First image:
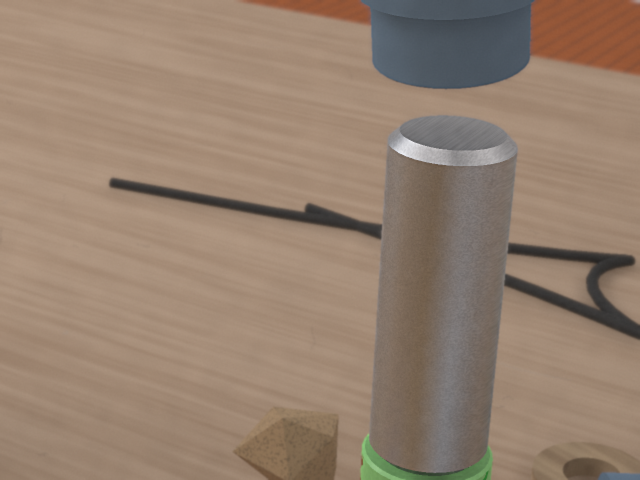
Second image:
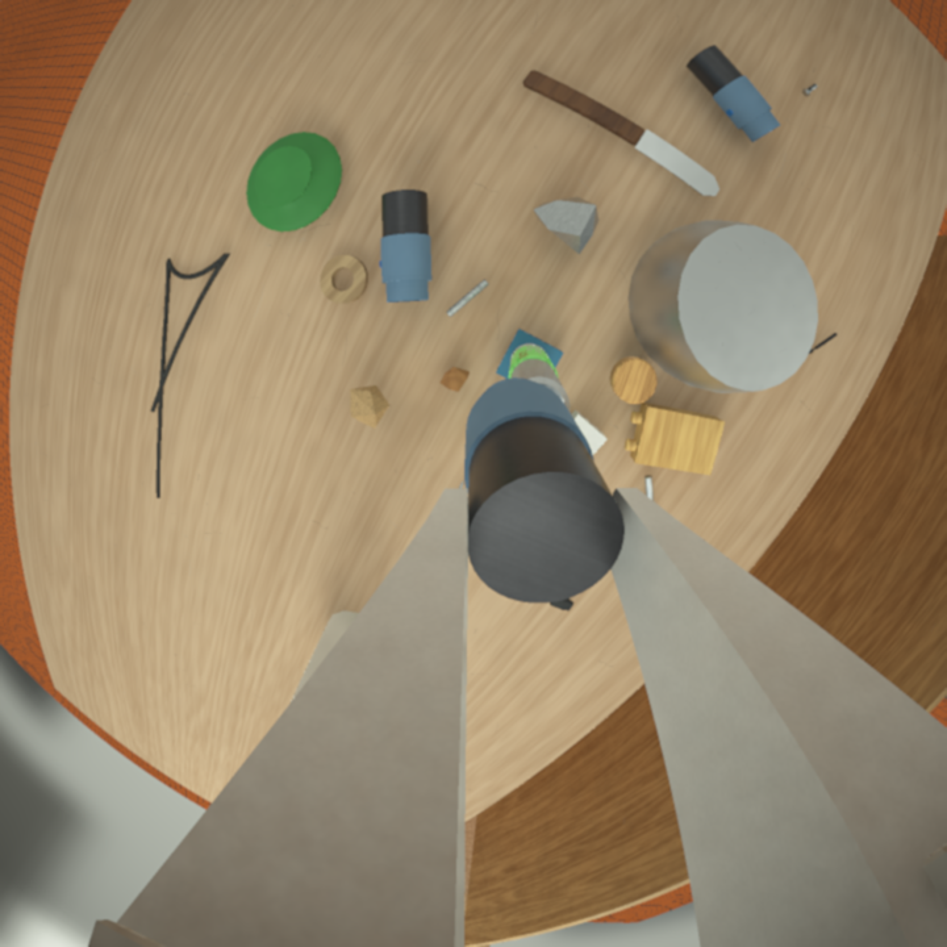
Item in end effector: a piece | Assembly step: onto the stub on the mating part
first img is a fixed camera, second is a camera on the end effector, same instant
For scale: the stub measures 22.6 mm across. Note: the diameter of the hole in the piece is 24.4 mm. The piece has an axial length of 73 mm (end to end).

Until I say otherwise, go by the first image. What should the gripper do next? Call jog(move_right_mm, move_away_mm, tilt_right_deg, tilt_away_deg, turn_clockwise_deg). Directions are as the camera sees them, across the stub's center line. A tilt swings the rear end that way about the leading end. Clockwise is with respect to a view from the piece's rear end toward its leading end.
jog(1.5, -8.4, 5, 6, 0)
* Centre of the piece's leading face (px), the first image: (450, 59)
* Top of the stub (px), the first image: (453, 132)
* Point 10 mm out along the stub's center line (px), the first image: (457, 76)
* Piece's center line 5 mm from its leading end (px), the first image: (450, 32)
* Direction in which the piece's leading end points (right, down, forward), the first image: [0.05, 0.88, 0.48]
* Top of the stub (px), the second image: (539, 409)
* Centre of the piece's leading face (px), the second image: (515, 417)
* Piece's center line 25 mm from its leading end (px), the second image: (522, 446)
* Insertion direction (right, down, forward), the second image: [0.10, -0.36, 0.93]
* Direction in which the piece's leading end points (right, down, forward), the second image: [0.00, -0.44, 0.90]
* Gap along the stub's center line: 10.6 mm
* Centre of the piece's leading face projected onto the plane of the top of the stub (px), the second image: (515, 410)
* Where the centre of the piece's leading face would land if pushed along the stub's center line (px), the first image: (446, 116)
